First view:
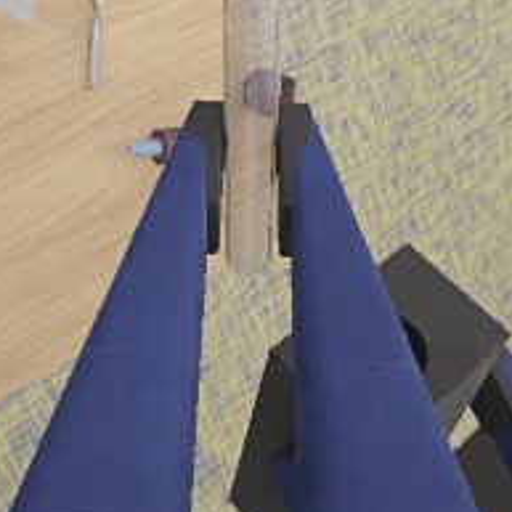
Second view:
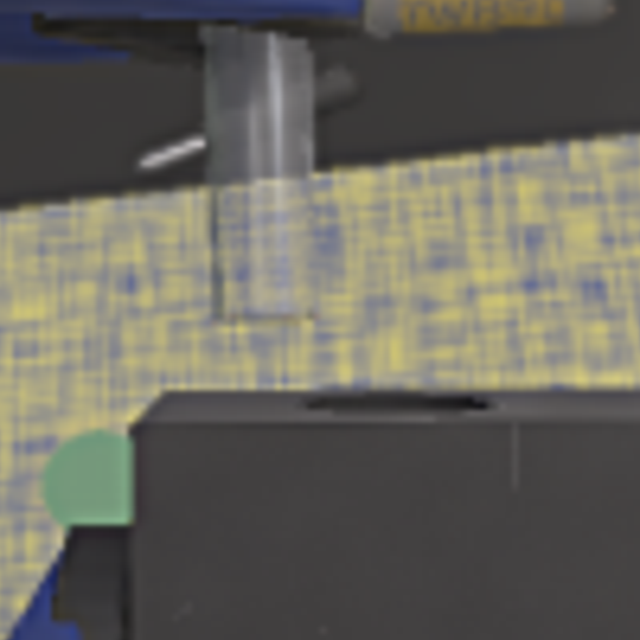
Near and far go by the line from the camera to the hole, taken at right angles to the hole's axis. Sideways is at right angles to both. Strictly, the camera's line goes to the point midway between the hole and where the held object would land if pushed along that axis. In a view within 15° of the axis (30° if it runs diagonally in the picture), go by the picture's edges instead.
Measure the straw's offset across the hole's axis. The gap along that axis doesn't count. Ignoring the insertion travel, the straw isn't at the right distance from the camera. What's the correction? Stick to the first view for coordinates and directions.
Bring it closer to the camera.
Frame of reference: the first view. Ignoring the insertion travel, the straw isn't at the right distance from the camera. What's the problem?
It's too far from the camera.
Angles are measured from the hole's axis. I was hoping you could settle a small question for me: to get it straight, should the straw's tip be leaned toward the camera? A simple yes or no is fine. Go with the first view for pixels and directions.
No
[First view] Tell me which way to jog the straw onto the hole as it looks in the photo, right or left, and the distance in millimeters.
Right, 33 millimeters
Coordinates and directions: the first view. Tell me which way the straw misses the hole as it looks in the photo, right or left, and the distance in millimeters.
Left, 33 millimeters
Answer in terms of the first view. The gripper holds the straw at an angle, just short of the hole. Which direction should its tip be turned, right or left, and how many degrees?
Left, 8 degrees
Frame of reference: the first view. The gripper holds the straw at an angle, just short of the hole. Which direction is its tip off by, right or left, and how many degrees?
Right, 8 degrees
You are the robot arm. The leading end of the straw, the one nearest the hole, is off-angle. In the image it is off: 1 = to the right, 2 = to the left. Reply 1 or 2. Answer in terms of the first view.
1
